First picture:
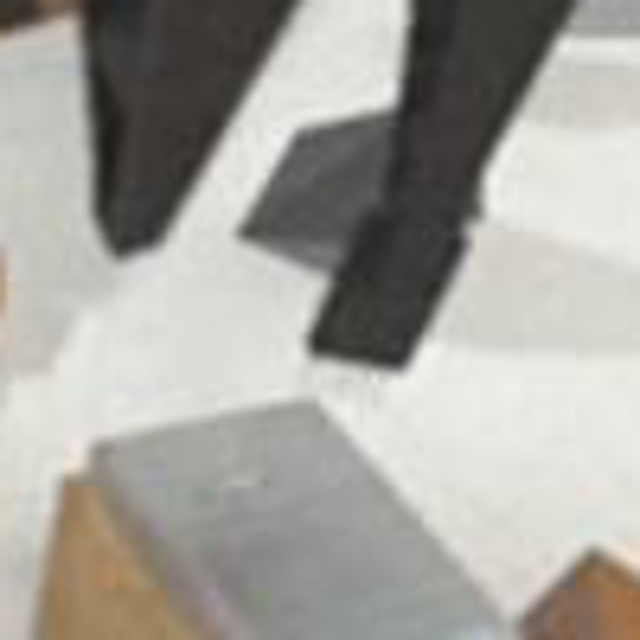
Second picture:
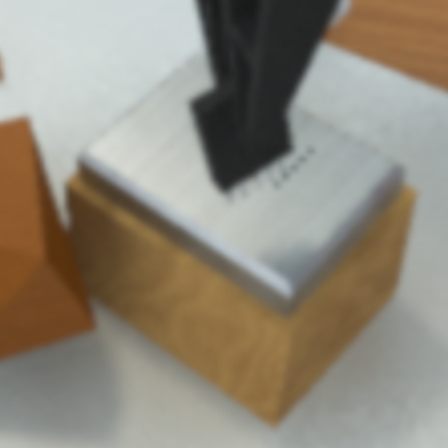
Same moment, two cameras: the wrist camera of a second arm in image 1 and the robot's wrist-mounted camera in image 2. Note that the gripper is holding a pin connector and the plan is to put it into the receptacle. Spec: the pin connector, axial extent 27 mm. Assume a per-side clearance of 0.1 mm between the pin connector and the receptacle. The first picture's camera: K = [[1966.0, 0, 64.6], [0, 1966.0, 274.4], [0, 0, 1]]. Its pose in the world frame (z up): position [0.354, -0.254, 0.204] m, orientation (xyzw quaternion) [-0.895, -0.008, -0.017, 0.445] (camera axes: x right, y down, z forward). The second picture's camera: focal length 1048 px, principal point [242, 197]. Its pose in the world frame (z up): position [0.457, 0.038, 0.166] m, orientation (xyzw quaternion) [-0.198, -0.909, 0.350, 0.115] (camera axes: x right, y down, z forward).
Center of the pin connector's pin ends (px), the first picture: [336, 396]
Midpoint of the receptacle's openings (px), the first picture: [237, 487]
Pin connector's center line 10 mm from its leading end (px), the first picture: [365, 334]
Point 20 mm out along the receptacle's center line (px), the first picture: [269, 362]
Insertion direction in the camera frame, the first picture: [-0.14, 0.82, 0.56]
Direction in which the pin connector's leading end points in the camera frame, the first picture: [-0.30, 0.80, 0.52]
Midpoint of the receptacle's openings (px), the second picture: [294, 167]
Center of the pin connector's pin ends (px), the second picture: [257, 187]
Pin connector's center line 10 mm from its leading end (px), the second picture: [249, 153]
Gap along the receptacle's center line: 10 mm
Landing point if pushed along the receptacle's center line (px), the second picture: [257, 223]
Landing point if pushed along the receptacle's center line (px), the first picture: [319, 455]
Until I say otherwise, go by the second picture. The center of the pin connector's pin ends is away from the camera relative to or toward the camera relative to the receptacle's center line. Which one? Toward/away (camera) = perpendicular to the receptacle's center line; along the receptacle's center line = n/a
Toward
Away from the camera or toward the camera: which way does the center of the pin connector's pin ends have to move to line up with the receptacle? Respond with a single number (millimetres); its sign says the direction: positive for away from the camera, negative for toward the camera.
+13
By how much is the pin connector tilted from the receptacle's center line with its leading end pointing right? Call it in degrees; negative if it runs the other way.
+8
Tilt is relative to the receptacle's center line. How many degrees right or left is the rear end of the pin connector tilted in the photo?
8° left.
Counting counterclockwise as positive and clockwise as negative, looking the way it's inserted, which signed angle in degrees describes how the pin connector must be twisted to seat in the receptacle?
19°
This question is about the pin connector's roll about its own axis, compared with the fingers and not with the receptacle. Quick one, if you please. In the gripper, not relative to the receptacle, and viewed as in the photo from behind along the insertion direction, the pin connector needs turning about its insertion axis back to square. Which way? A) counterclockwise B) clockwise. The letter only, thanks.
B
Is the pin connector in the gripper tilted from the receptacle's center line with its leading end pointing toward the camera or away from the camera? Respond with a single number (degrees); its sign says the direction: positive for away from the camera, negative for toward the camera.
+5
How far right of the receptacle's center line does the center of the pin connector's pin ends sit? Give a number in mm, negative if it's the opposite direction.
-6
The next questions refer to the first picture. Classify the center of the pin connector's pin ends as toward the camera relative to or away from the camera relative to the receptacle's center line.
Away
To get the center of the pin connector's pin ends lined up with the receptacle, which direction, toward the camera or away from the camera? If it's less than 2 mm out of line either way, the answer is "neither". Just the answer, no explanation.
Toward
